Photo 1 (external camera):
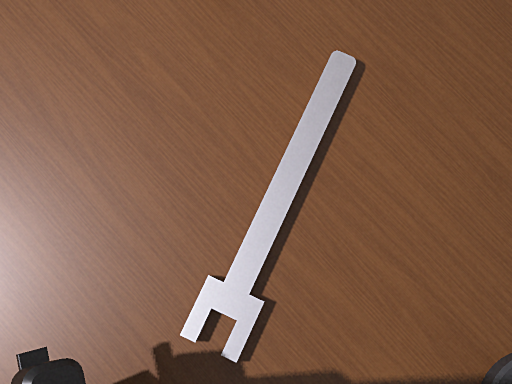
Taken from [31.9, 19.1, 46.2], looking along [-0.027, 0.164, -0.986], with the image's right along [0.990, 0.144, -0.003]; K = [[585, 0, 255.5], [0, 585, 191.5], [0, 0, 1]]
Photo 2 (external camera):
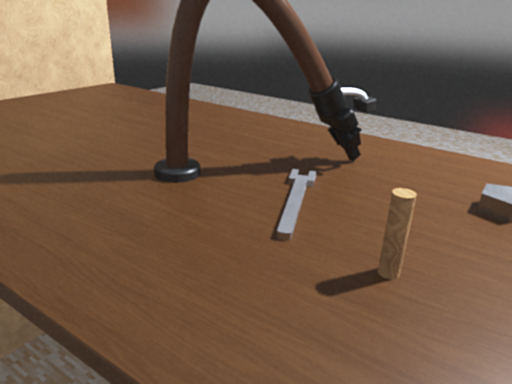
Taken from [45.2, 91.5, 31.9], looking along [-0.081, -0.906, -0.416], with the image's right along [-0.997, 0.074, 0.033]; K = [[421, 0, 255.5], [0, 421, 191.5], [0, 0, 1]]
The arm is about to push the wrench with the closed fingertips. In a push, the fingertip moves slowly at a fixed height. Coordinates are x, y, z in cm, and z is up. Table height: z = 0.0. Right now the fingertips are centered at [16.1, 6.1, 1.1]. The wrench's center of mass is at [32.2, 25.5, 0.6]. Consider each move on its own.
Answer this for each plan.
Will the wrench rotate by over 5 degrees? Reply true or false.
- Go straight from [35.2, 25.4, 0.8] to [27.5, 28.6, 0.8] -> true
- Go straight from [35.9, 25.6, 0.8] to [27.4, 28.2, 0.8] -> true
